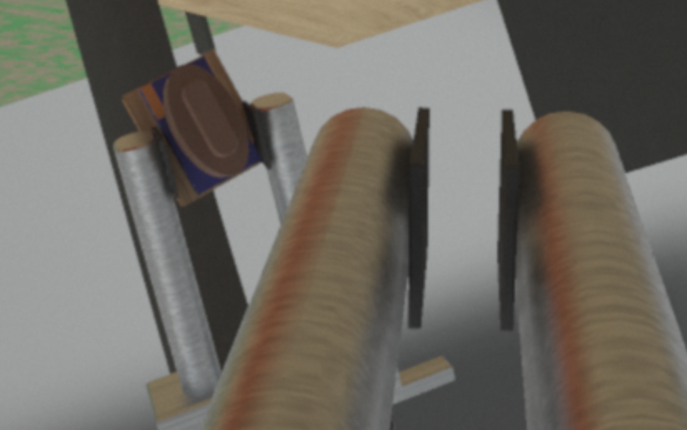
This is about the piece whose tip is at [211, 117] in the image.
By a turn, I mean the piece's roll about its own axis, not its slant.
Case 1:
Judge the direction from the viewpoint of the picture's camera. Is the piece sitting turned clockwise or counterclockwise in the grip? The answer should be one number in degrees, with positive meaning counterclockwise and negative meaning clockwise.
12
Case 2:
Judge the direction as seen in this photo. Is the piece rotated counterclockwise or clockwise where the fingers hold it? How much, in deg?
Counterclockwise, 12°
